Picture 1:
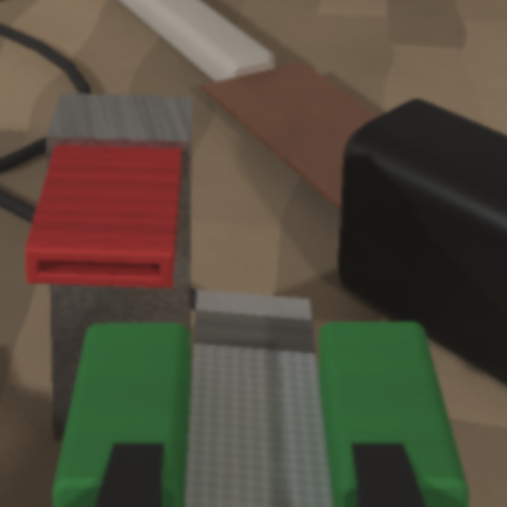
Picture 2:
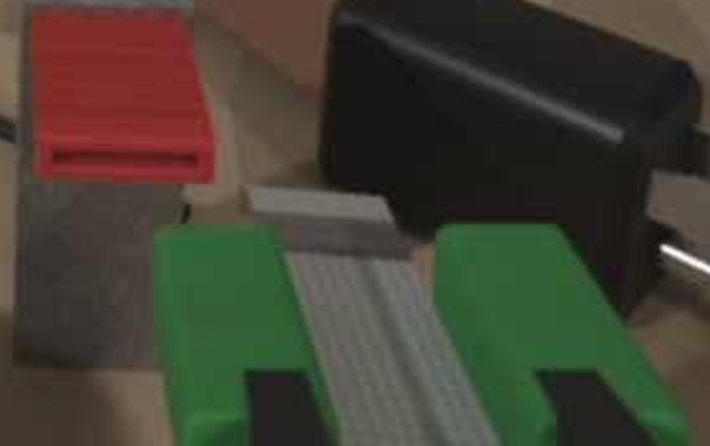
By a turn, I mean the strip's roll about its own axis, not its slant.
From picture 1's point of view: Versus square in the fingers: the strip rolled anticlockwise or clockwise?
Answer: Clockwise

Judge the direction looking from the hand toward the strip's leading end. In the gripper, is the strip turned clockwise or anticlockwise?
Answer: Clockwise

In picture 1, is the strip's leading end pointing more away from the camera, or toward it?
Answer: Away
